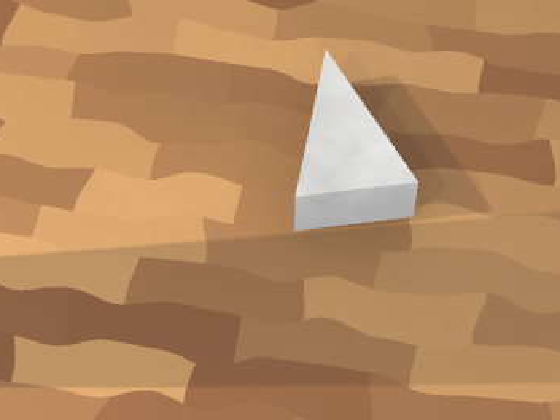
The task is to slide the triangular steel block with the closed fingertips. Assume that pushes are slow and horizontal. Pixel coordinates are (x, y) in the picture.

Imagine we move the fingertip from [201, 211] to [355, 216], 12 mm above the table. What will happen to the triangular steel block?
It slides, and turns counterclockwise by about 30° (seen from above).
